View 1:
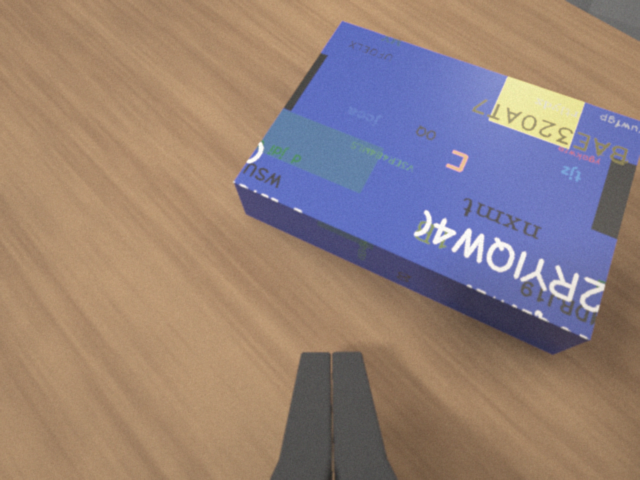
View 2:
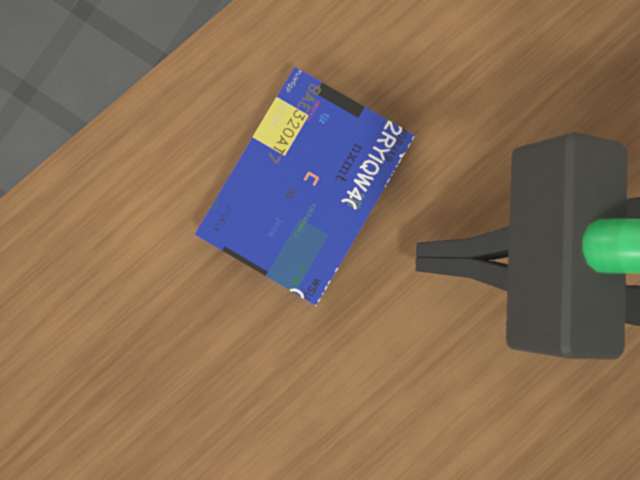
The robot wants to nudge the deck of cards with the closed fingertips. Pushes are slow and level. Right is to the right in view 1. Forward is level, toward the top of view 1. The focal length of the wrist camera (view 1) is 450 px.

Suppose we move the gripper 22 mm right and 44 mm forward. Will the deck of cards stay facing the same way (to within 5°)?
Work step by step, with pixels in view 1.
The push goes from (331, 391) to (414, 215).
In view 1, it goes mostly up.
The center of mass is at (437, 171). Projected to the push's height, it's at (440, 162).
The push's line passes through the center of mass.
Pushing up, through the center of mass, slides it with almost no turn.
Answer: Yes
